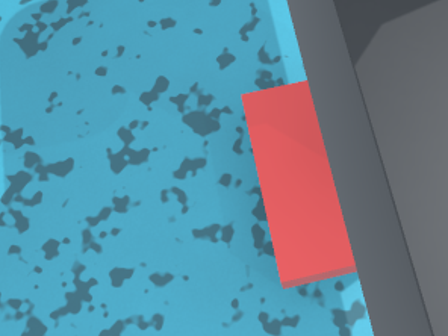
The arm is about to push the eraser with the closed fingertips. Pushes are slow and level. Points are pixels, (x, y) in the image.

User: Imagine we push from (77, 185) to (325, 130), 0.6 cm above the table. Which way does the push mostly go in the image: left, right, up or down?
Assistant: right

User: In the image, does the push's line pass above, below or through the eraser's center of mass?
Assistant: Above it

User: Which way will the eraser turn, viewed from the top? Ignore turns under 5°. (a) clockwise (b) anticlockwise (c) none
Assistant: a
